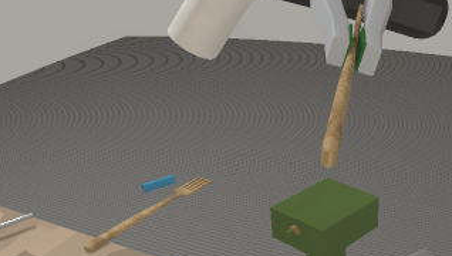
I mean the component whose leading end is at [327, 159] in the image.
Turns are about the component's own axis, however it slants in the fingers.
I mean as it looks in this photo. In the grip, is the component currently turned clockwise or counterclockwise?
counterclockwise
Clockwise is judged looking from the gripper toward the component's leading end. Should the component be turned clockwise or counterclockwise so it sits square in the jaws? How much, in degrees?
counterclockwise, 11°
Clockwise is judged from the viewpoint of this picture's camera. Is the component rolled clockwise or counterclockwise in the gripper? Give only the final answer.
counterclockwise
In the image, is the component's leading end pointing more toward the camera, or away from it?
toward
